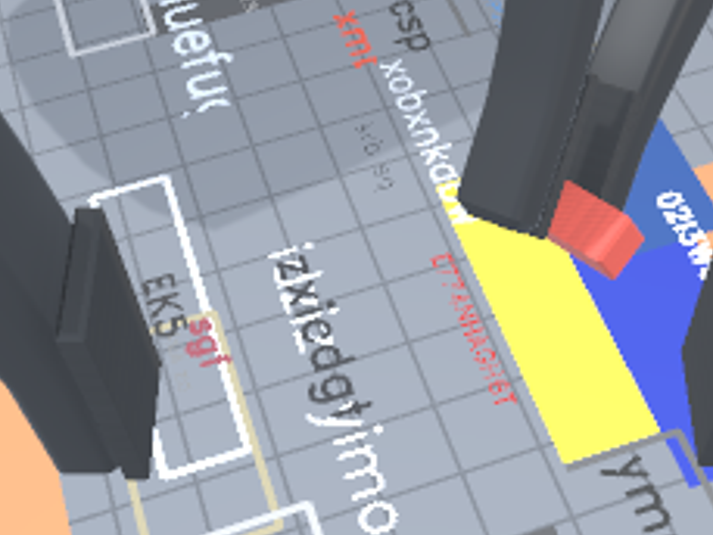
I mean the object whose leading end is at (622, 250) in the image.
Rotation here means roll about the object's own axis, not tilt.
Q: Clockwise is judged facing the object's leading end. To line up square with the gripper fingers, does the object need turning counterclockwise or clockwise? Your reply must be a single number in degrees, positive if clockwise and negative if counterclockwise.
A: -19
